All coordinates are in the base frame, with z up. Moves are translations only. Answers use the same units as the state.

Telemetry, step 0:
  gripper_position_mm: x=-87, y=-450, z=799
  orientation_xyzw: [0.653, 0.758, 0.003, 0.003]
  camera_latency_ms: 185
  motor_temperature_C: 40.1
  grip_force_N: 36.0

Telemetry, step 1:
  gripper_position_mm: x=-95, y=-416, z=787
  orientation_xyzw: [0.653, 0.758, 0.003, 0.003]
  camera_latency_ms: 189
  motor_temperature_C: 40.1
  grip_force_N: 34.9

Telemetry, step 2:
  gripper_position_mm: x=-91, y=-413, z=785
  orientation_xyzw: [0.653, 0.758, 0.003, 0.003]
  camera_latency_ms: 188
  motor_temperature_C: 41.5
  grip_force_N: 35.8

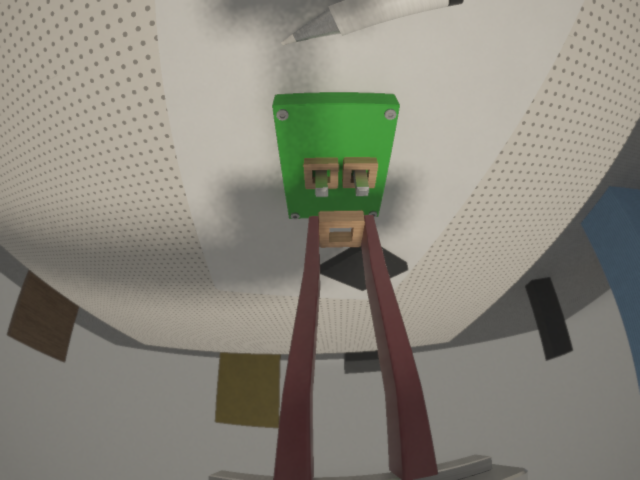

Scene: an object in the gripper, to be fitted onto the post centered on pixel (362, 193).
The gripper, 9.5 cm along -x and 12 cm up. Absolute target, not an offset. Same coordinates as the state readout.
x=-186, y=-413, z=905
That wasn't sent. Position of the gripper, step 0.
x=-87, y=-450, z=799
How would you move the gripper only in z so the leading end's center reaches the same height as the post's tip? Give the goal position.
x=-91, y=-413, z=753
